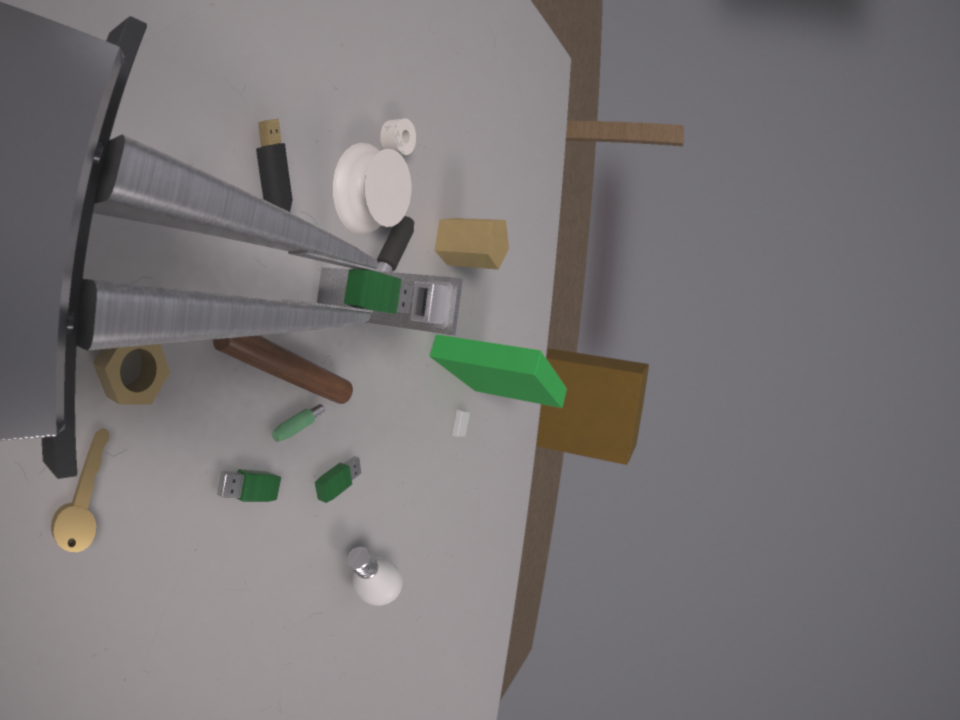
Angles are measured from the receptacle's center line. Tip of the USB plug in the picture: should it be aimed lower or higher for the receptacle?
higher
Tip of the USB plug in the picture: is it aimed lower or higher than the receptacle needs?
lower
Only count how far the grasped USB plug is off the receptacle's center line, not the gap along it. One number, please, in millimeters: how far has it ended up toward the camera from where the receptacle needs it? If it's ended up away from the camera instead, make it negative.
-3 mm
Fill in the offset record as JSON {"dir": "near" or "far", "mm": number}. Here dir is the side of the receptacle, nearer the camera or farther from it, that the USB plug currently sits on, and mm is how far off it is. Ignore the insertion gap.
{"dir": "far", "mm": 3}
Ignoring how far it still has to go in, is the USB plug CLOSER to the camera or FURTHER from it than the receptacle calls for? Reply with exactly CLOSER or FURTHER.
FURTHER
